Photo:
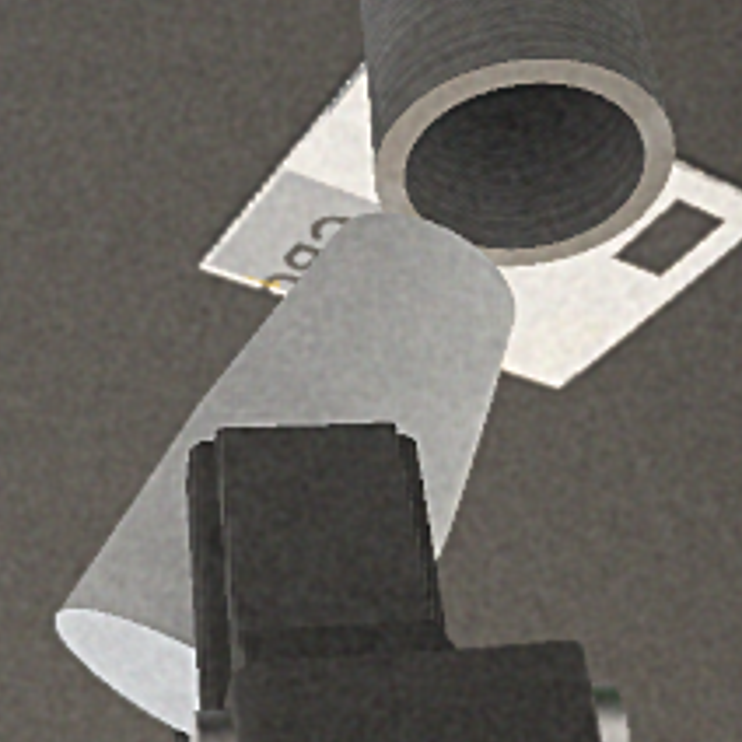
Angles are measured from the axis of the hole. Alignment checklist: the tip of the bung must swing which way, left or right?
left
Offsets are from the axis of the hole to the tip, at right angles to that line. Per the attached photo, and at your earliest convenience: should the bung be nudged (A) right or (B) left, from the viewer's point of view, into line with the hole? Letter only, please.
A
